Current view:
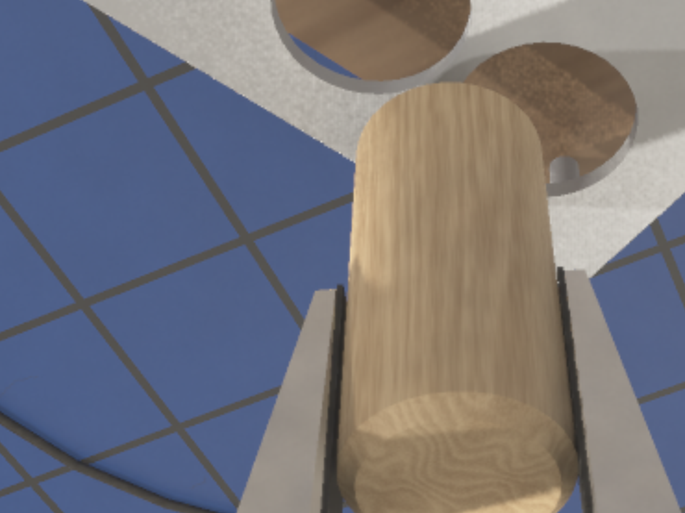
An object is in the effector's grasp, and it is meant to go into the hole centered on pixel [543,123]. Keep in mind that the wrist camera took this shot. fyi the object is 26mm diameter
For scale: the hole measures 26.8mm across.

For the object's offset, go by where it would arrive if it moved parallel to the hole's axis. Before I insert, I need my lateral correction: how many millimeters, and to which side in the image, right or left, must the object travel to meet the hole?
13 mm, right

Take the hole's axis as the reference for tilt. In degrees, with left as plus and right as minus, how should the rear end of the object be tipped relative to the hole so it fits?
+3°

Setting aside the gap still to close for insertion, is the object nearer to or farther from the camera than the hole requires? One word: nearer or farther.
farther

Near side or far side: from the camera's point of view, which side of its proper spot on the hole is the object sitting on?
Far side
